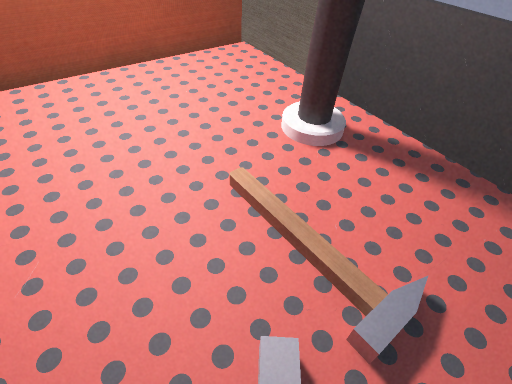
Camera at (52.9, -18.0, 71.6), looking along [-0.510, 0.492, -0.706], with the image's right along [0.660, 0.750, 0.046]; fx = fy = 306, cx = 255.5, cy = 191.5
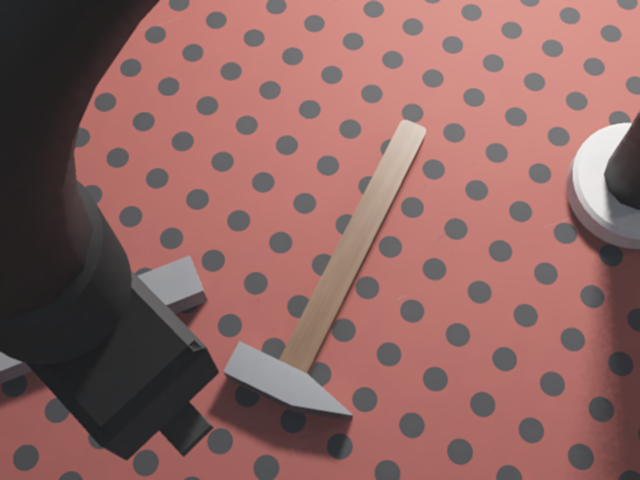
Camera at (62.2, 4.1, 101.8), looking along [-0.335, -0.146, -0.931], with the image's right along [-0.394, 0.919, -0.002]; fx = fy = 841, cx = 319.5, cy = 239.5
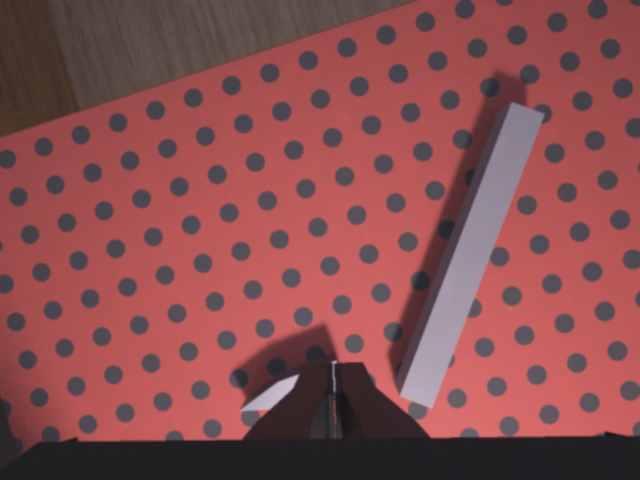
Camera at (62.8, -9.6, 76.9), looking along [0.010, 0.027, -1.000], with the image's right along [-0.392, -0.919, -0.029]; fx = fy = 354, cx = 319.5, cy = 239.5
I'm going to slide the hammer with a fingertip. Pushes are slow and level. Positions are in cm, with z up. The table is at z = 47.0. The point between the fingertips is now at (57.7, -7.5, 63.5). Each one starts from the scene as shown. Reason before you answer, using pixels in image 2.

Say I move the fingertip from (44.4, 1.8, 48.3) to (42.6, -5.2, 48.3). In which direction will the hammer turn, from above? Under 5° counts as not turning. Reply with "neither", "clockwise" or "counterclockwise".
Center of mass: (291, 363)
Path: (396, 292) to (310, 231)
Looking along the push, its line passes 8.0 cm right of the center of mass.
Pushing on the right turns it counterclockwise.
Answer: counterclockwise

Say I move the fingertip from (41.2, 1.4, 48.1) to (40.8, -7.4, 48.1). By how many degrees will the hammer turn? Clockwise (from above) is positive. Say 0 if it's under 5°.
Center of mass: (291, 363)
Path: (405, 249) to (290, 198)
Looking along the push, its line passes 10.5 cm right of the center of mass.
Pushing on the right turns it counterclockwise.
Answer: -36
